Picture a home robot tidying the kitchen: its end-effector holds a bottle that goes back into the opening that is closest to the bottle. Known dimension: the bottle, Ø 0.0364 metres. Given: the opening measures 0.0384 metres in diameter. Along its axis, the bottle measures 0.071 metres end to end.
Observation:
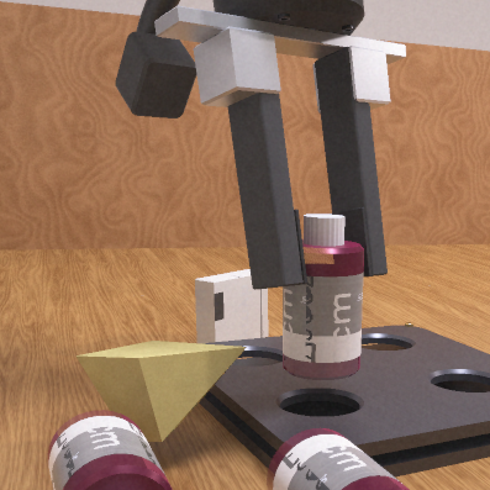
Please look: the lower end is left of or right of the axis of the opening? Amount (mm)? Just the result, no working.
0.3 mm right
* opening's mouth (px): (320, 401)
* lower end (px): (321, 370)
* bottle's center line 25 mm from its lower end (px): (322, 318)
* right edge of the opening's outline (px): (360, 402)
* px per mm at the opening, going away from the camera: 0.7
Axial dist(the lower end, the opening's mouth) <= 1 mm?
no
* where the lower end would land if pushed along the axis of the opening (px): (320, 401)
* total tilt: 0°
